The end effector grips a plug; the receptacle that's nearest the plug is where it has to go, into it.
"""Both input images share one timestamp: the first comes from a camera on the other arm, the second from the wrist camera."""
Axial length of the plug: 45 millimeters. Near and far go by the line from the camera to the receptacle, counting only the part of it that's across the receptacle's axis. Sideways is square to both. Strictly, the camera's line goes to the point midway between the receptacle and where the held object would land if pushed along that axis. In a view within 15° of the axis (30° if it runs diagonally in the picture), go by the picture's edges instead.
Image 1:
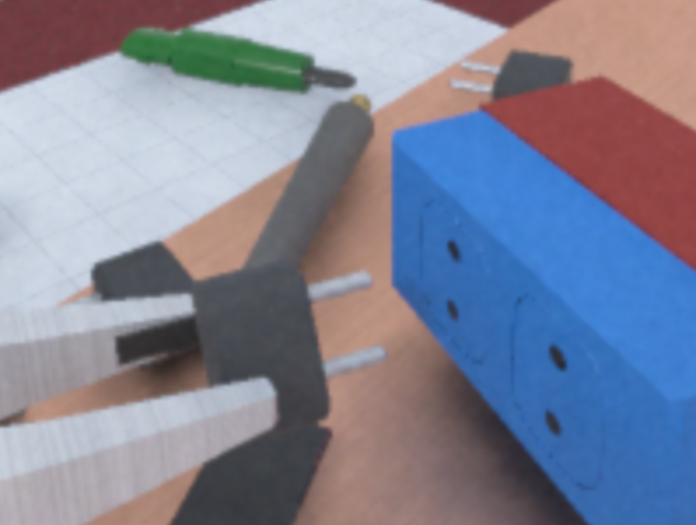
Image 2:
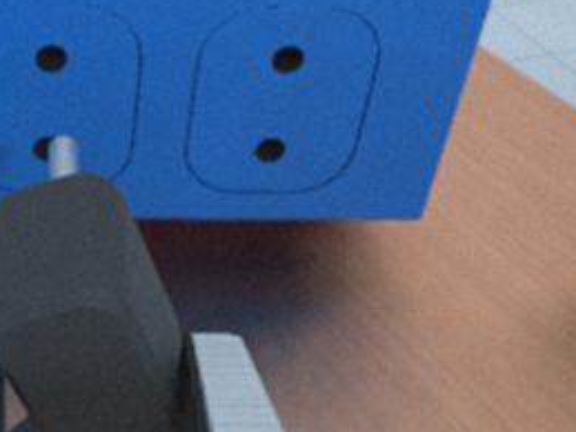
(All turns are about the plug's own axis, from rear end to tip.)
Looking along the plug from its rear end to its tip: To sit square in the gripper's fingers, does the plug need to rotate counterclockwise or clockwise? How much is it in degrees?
23° clockwise
